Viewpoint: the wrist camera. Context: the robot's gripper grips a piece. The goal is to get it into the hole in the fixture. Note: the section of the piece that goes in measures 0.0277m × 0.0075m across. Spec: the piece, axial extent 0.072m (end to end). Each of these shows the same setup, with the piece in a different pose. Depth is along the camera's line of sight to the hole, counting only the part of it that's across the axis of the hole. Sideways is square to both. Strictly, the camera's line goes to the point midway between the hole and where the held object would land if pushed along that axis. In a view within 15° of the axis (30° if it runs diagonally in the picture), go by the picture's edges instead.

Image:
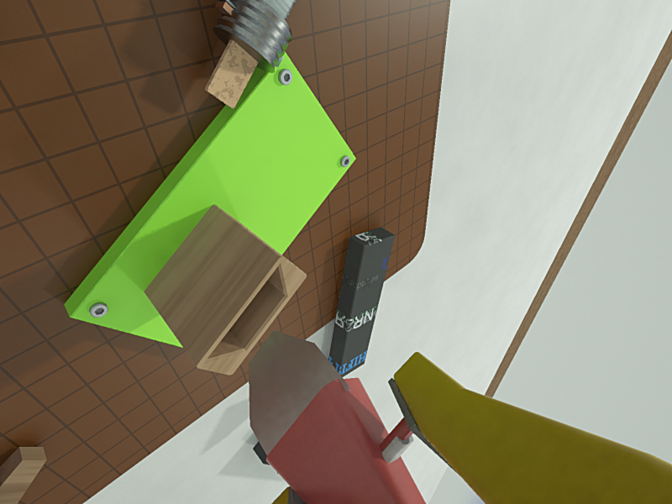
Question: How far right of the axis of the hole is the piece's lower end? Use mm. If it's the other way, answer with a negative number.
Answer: -3.5
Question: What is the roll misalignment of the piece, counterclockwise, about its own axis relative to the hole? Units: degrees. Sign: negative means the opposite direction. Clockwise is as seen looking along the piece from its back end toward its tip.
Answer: 11
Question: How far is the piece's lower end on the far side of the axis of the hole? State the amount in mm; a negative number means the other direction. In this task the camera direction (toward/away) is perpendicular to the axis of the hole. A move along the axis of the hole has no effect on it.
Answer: -3.4
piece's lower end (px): (264, 347)

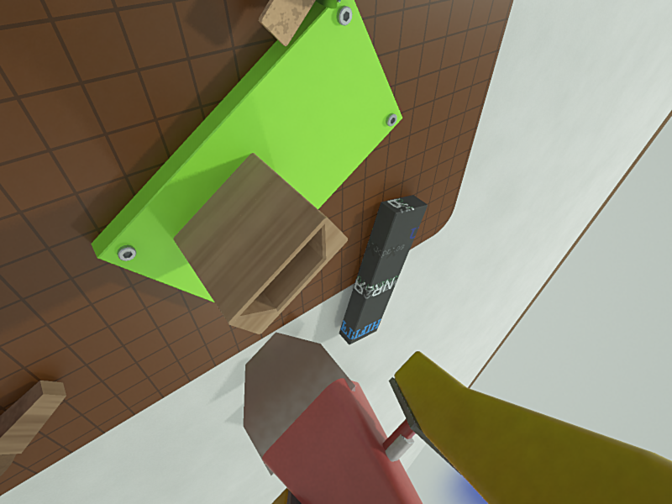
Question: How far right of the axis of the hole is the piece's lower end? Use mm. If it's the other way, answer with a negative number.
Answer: -17.5
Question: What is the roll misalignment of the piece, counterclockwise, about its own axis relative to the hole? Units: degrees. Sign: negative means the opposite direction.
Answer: -1
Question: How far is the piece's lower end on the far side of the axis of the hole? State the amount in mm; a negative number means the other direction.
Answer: 5.2
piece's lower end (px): (263, 349)

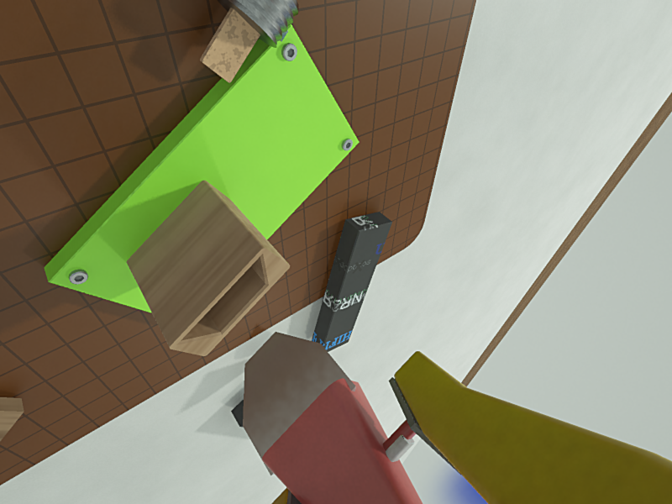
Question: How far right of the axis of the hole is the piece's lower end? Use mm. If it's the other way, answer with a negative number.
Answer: 0.0
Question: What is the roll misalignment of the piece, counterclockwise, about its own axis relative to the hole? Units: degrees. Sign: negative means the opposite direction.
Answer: 0
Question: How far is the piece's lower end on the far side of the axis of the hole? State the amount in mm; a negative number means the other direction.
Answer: 0.0
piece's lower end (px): (263, 348)

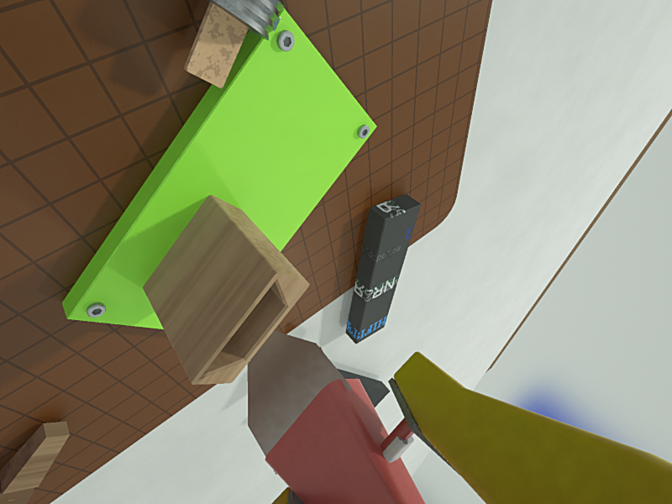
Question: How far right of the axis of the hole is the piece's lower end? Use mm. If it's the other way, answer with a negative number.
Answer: 0.3
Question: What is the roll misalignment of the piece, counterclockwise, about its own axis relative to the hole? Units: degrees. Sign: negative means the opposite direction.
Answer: 0
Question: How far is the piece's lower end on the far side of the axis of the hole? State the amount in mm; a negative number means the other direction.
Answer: 0.5
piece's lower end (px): (264, 347)

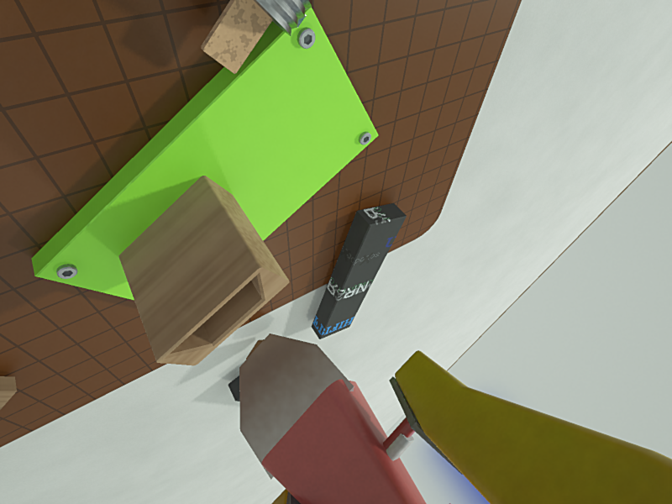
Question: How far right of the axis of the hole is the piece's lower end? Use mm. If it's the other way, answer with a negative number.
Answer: 3.8
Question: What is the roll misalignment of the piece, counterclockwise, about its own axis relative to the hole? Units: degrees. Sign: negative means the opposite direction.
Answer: -2
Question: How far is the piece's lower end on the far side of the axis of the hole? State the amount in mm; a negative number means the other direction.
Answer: 0.6
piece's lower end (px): (257, 351)

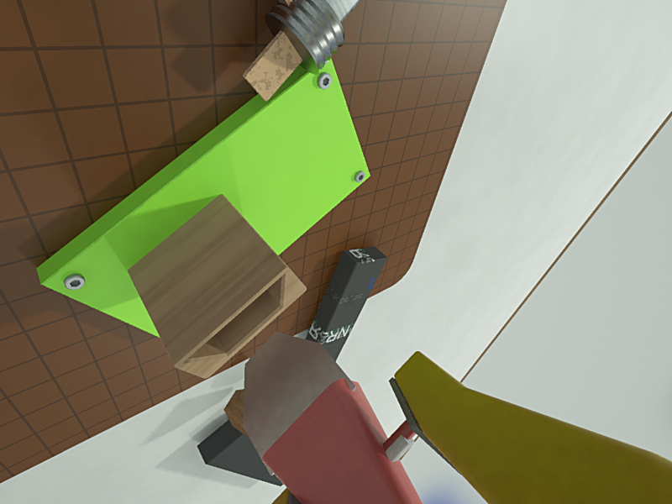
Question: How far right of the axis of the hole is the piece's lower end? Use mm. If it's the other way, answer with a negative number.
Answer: 0.2
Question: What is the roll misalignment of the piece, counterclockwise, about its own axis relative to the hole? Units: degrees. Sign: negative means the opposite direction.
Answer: 9
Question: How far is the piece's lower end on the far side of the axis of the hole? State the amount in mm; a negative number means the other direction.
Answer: 1.0
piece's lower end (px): (263, 348)

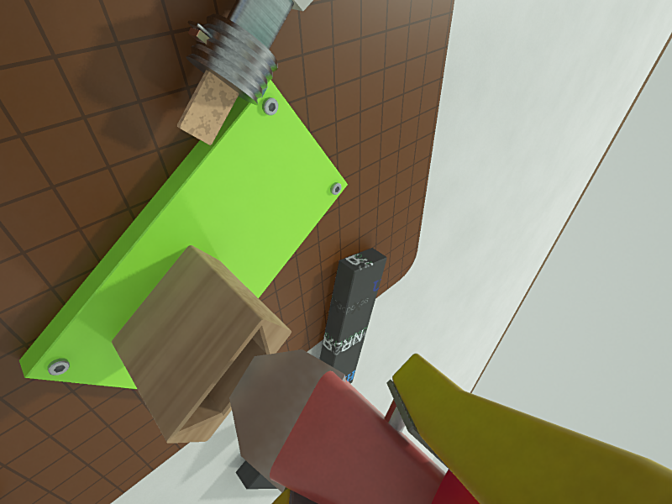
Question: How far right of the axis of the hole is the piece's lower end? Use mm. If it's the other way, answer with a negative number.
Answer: 3.2
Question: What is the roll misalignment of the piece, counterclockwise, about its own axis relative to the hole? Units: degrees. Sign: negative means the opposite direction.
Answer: -6
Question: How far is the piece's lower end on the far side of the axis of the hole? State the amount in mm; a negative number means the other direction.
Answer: -1.2
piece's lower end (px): (245, 377)

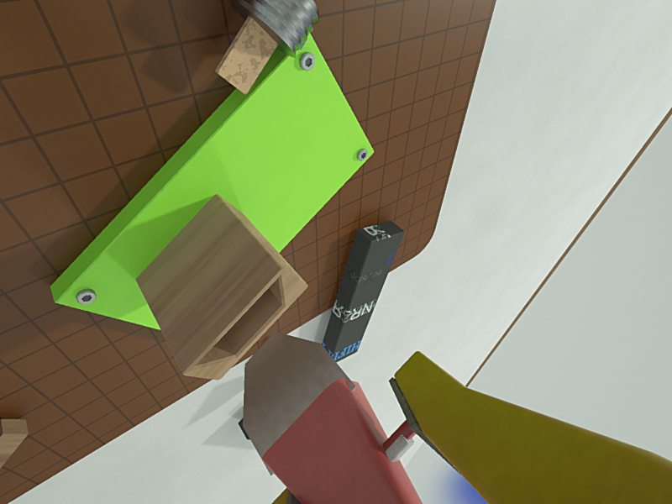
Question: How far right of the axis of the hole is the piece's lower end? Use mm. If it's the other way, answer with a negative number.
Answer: 0.0
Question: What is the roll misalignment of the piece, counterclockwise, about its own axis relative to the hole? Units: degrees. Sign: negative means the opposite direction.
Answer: 0
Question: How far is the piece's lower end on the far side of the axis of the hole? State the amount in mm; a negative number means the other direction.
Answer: -0.1
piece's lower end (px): (263, 348)
